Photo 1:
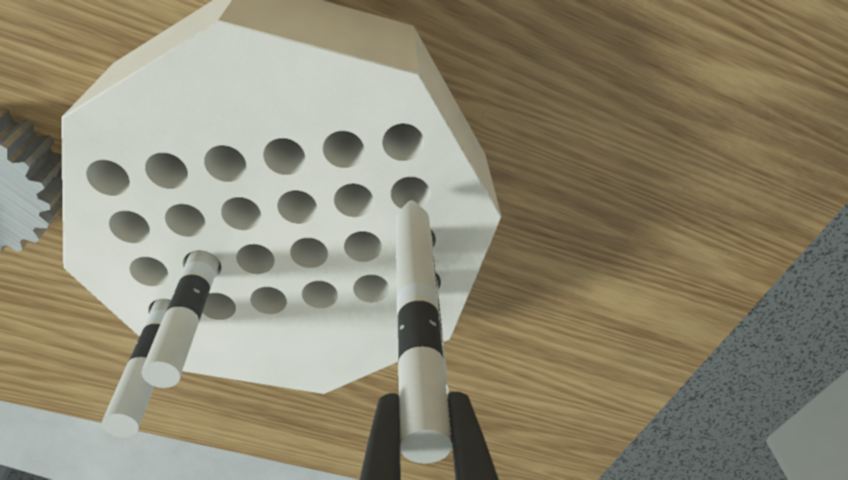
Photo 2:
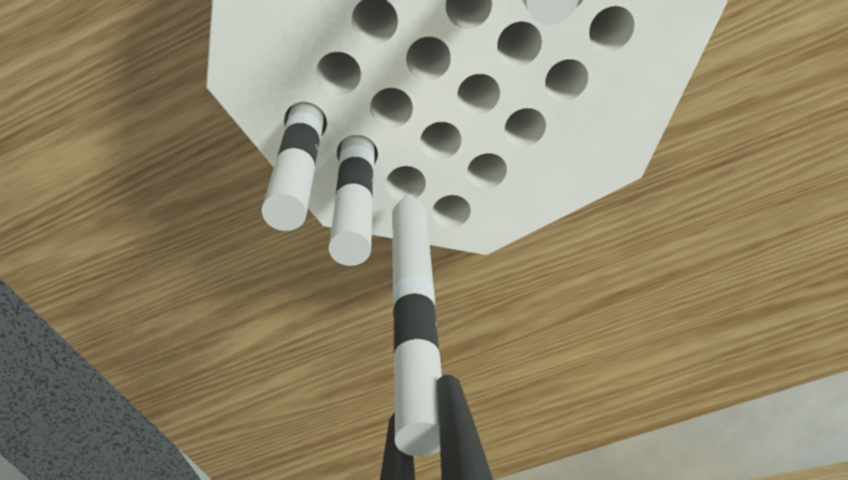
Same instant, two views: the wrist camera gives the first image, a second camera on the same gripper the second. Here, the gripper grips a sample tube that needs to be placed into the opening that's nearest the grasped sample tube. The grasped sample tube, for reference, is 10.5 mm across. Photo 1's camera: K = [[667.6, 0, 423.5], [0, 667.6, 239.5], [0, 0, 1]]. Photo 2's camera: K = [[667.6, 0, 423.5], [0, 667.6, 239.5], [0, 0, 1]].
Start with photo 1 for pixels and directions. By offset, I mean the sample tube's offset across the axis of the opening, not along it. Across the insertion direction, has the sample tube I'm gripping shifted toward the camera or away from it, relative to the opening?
It has shifted toward the camera.

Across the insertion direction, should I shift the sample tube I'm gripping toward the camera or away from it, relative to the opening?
I should shift it away from the camera.
